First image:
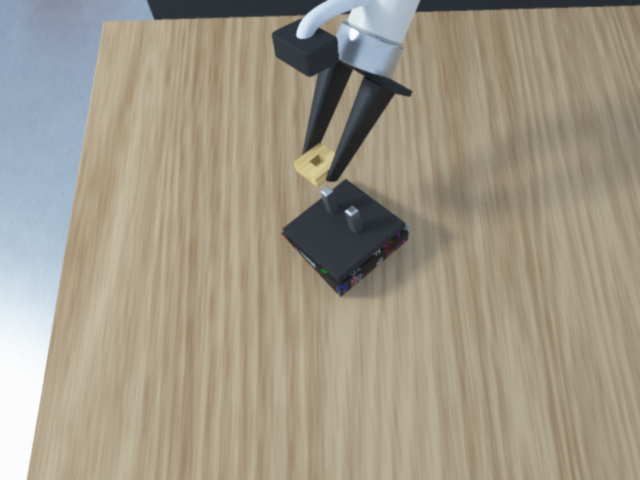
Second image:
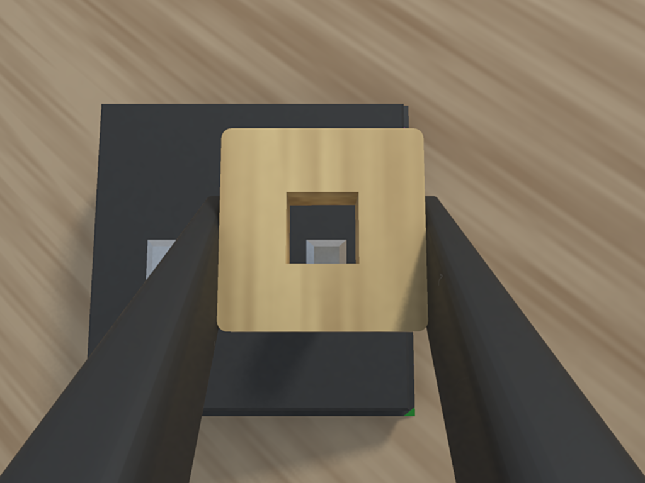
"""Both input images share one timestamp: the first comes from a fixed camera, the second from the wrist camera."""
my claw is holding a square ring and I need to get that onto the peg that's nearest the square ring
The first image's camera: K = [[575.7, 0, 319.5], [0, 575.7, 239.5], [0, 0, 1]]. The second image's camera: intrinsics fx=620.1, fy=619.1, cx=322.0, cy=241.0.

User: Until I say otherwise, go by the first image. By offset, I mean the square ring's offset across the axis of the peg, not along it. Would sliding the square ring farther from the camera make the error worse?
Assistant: No

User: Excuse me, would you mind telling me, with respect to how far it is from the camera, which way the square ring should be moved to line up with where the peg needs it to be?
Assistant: Farther from the camera
